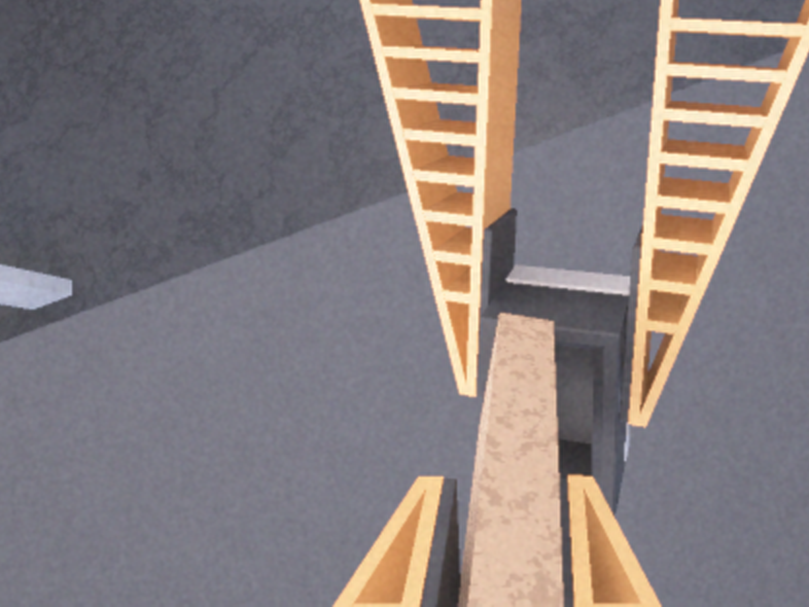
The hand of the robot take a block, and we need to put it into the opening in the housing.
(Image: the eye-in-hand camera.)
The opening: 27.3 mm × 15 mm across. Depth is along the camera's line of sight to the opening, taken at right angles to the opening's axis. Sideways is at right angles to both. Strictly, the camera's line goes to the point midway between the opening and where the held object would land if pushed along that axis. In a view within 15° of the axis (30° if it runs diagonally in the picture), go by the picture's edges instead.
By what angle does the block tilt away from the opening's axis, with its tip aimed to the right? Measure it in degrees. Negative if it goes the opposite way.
-13
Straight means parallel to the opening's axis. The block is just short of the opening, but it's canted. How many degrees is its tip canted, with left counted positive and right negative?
+13°
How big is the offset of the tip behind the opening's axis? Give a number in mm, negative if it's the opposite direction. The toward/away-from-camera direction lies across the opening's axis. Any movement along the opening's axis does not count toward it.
-7.6
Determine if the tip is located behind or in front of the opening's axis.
in front
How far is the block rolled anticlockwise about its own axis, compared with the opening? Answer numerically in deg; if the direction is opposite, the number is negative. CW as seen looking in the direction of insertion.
-10
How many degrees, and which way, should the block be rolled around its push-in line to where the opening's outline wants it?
10° counterclockwise.
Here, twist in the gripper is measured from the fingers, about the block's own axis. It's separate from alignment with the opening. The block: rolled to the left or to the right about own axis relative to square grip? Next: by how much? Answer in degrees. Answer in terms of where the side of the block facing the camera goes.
10° right
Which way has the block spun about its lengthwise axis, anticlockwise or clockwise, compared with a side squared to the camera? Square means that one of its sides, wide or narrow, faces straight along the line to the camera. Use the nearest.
clockwise
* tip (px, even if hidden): x=516, y=369
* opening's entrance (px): x=547, y=421
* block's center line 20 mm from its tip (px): x=511, y=449
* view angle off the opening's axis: 38°
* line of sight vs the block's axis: 33°
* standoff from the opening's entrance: 1.2 mm
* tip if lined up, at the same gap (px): x=546, y=425
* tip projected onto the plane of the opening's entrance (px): x=518, y=365
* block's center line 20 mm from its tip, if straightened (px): x=478, y=444
